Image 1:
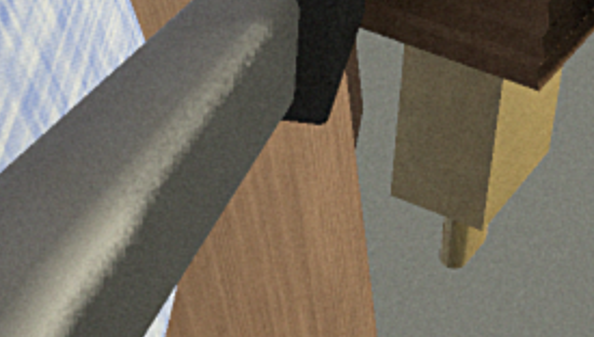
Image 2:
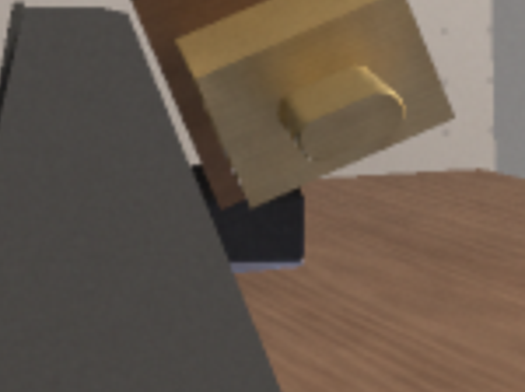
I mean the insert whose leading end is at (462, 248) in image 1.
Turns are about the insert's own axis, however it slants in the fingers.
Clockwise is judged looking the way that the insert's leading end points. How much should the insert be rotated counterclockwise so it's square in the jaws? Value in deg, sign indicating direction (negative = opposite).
+22
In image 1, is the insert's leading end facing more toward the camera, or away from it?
Away
